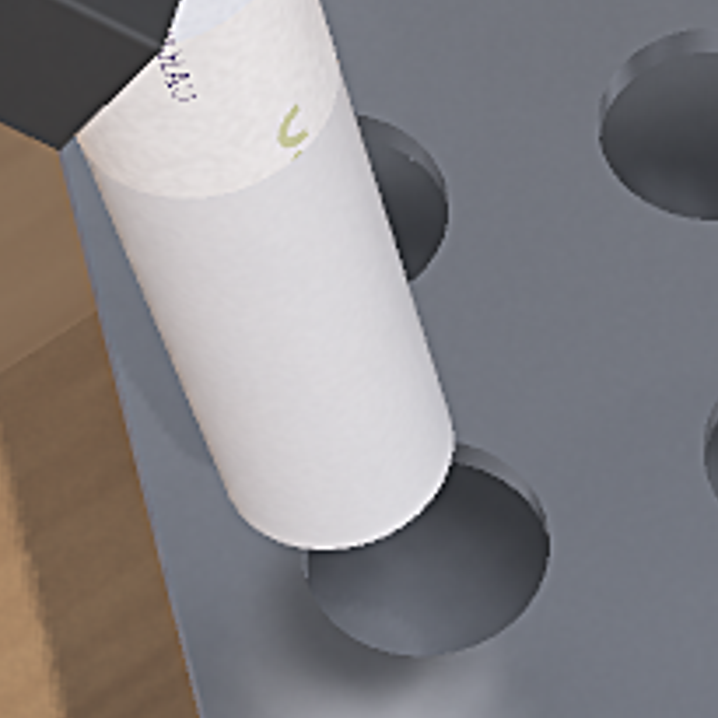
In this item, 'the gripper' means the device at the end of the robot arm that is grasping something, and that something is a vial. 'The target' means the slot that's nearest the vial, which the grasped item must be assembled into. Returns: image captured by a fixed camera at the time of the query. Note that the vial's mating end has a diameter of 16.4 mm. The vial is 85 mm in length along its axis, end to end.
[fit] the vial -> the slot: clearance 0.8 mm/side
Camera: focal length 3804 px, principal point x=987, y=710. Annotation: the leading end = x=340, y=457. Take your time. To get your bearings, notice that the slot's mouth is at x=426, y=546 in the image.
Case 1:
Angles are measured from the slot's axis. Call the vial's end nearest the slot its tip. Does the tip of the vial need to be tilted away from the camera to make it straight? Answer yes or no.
yes
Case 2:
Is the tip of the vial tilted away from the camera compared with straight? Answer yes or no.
no
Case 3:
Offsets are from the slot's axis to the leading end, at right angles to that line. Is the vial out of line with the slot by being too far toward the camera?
No
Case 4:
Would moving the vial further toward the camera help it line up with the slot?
Yes
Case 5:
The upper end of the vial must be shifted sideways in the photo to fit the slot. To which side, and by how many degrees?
Right, 5.2°
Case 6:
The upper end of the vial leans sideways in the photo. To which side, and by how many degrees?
Left, 5.2°
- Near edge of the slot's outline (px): x=446, y=653
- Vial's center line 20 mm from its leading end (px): x=280, y=294
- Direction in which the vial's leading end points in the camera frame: [0.05, 0.48, 0.88]
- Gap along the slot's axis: 11.3 mm
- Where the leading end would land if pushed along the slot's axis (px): x=355, y=534
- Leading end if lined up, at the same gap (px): x=413, y=469
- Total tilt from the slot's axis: 6.4 degrees
